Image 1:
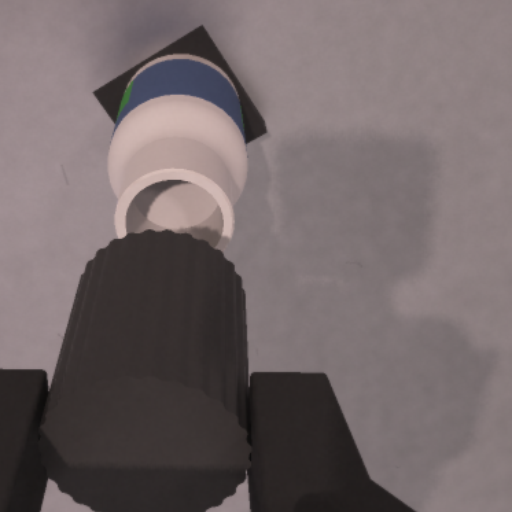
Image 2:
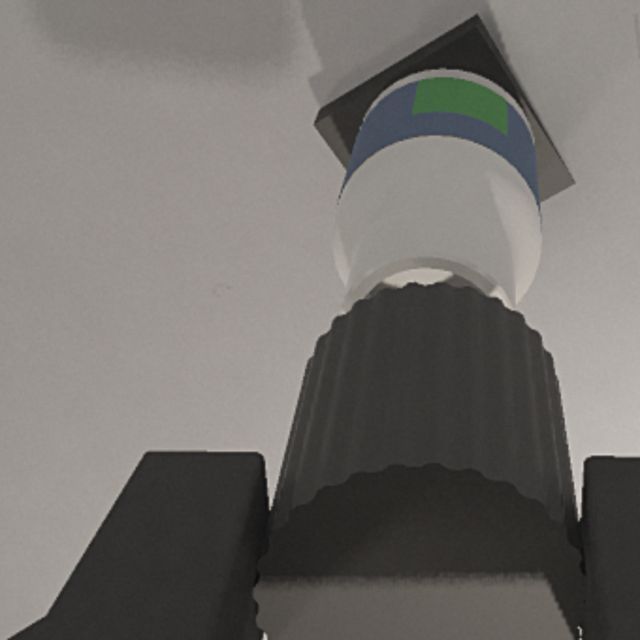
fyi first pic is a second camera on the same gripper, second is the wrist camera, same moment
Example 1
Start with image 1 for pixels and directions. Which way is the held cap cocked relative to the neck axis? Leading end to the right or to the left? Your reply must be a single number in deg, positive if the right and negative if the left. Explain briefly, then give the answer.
Leading end at (161, 299)
20 mm back along its center line: (150, 395)
If it were straight, that would be at (155, 389)
The difference has a component of 3.7 px to the left
At about 7.8 px/mm, that's 3.7 / 7.8 = 0.5 mm
Its back end leans asin(0.5 / 20) = 1° that way, so its leading end points to the right
=> 1

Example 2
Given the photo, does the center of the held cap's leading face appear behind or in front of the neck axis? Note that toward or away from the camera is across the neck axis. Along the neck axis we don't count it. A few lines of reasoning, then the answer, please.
Image 1: leading end at (161, 299), neck at (174, 224)
Image 2: leading end at (431, 396), neck at (427, 333)
Let g be the gap along the axis, d the offset away from image 1's camera, and s the offset to the right in image 1
s ≈ -1.2 mm
In image 1 it looks 11.5 mm out along the axis: 0.49 g + 0.87 d + 0.01 s = 11.5
In image 2 it looks 6.2 mm out along the axis: 0.52 g - 0.85 d + 0.04 s = 6.2
Solving: g = 17.5 mm, d = 3.4 mm
=> Behind

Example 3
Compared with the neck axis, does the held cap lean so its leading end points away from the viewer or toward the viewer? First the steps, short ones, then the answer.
If it were straight, the held cap would be seen about 35° from end-on
It's seen about 38° from end-on
Its back end leans 38 - 35 = 3° away from the viewer, so its leading end points toward the viewer
=> Toward

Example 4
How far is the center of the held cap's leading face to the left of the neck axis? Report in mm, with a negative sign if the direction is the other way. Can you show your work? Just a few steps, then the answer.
Leading end at (161, 299), neck at (174, 224)
Gap along the axis ≈ 17.5 mm
Pushed straight on, it lands at (166, 241)
Its miss has a component of 7.1 px to the left
Scale that way ≈ 5.85 px/mm
Offset = 7.1 / 5.85 = 1.2 mm
=> 1.2
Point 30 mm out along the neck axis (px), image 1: (168, 332)
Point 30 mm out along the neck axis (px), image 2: (409, 505)
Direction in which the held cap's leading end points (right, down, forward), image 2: [-0.03, -0.41, 0.91]
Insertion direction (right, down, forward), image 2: [0.00, -0.45, 0.89]
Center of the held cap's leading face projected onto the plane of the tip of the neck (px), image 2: (439, 307)

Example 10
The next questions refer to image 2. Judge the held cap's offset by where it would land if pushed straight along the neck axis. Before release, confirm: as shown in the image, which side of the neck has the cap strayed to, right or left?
Right

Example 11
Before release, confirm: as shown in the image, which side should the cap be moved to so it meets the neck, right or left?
Left
